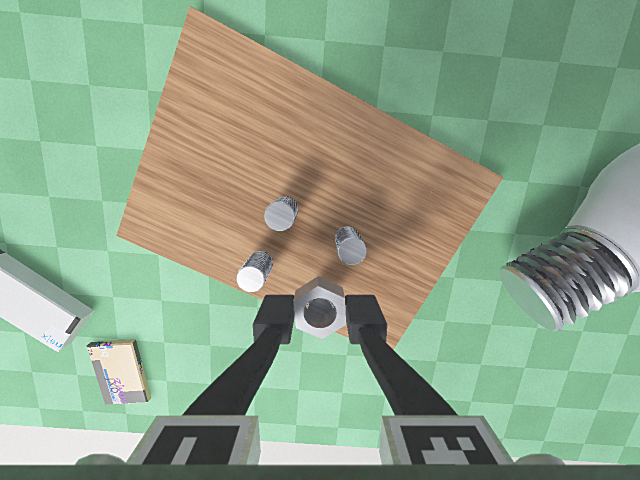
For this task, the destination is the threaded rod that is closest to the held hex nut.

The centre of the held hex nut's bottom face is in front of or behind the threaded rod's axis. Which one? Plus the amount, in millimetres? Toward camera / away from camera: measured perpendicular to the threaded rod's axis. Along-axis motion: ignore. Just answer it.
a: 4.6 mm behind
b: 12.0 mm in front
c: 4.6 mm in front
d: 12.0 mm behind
c
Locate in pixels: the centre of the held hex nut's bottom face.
[320, 300]
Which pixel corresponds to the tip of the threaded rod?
[320, 310]
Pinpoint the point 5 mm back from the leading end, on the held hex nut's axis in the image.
[320, 307]
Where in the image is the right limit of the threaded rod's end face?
[333, 310]
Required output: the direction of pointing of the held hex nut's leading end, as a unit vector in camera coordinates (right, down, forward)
[0.00, -0.25, 0.97]
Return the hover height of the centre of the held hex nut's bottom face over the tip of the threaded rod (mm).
1.6
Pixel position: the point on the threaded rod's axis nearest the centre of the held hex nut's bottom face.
[320, 312]
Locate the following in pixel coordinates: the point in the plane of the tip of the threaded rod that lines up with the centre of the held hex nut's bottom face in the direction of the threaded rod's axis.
[320, 298]
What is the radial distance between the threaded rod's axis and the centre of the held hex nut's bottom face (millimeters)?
4.6
